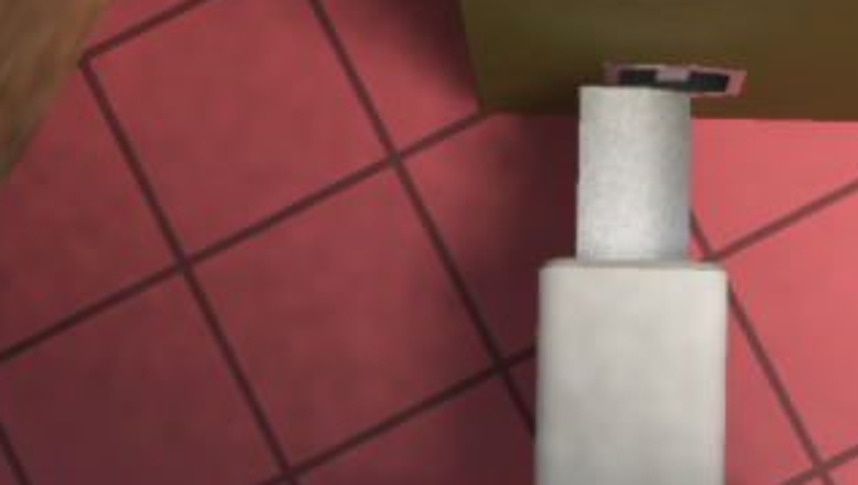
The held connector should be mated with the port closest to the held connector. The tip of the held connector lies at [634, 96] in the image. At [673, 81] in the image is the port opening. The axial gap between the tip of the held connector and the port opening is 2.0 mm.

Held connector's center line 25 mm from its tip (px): [626, 468]
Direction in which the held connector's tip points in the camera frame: [0.02, -0.99, 0.11]
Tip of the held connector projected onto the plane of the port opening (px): [634, 68]
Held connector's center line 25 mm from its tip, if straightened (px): [626, 468]
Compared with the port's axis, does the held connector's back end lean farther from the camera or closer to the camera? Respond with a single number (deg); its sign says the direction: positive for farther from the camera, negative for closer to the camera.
0
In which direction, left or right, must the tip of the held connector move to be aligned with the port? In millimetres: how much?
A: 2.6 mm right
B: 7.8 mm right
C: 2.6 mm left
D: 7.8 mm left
A
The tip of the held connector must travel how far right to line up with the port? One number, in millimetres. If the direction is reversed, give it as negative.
2.6
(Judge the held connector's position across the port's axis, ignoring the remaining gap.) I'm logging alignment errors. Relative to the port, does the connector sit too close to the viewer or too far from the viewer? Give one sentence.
It sits too close to the viewer.
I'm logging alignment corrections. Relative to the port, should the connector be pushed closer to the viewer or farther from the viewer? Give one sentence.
It should be pushed farther from the viewer.
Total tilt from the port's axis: 0°
